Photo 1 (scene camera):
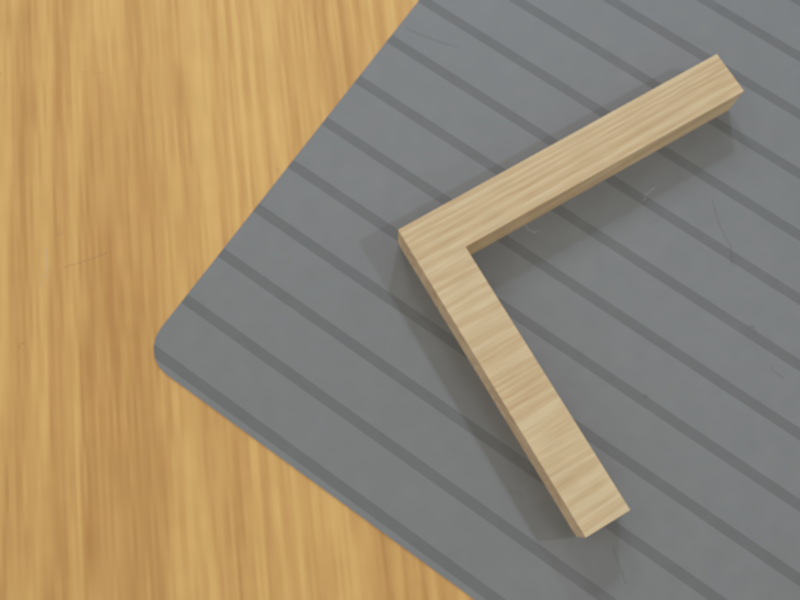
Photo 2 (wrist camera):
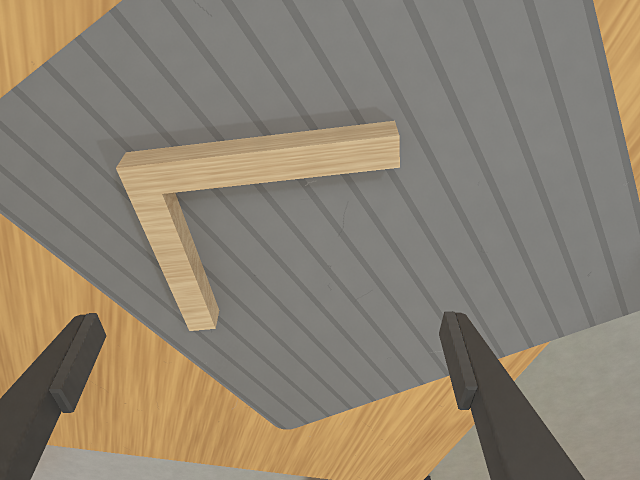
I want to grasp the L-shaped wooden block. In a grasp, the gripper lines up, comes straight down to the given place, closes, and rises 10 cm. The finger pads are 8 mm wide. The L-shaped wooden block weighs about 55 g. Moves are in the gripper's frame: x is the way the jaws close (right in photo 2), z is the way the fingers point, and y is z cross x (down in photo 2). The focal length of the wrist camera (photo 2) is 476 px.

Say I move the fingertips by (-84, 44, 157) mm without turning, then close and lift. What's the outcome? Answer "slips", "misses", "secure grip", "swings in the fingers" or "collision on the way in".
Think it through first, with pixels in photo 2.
Open fingertips: (70, 156) and (214, 156)
Their height above the table: 13 mm
Way in: a finger hits the L-shaped wooden block at (213, 156).
Answer: collision on the way in
